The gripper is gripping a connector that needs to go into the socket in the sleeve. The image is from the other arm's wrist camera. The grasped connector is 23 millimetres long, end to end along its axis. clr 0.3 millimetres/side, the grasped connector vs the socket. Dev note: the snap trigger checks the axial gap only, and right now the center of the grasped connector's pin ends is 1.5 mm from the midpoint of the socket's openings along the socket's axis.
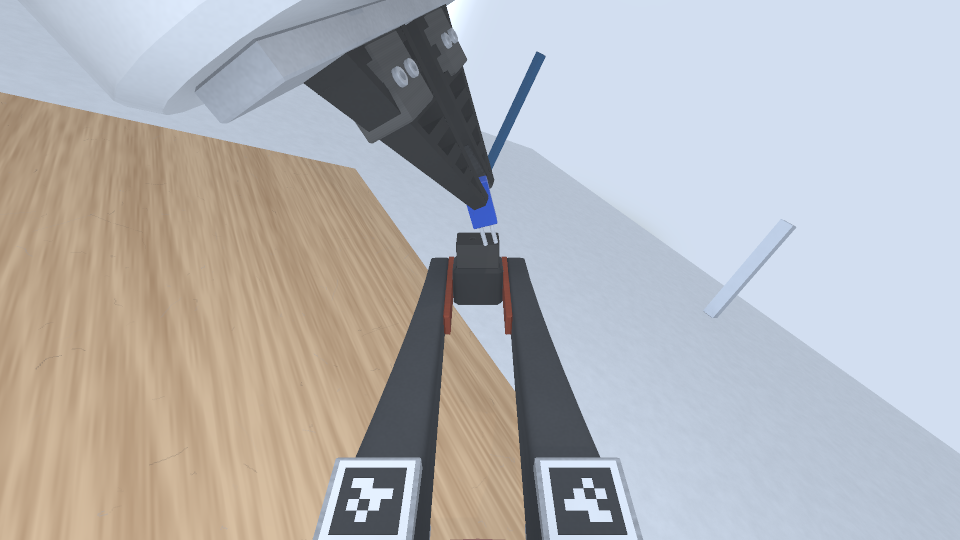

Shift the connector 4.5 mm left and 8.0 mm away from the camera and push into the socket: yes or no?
No. Tilt the connector's rear end 14.0° right and 8.8° away from the camera, pivoting on its tip. Then make that move, and push it straight in.
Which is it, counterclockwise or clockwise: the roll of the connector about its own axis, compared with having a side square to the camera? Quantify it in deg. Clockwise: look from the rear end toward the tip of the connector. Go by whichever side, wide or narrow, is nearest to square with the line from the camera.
Unclear from this view: somewhere between 13.0° clockwise and 20.0° counterclockwise. I'd look again from closer, or from another side.
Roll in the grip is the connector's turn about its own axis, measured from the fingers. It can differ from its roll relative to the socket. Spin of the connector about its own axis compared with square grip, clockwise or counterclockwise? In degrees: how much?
Unclear from this view: probably between 8.0° clockwise and 24.0° counterclockwise. I'd look again from closer, or from another side.
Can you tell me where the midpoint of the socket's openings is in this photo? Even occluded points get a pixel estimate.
[477, 238]
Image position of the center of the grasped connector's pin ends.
[490, 243]
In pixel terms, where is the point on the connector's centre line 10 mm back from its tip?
[483, 218]
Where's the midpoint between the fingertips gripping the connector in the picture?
[484, 194]
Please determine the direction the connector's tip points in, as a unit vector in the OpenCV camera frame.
[0.24, 0.79, 0.56]
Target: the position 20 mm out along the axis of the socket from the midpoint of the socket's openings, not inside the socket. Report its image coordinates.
[477, 183]
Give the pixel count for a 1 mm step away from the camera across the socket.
1.1
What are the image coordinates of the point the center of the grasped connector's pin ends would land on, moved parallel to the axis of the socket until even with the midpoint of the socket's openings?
[490, 247]
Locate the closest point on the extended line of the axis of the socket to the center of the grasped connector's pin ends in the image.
[477, 234]
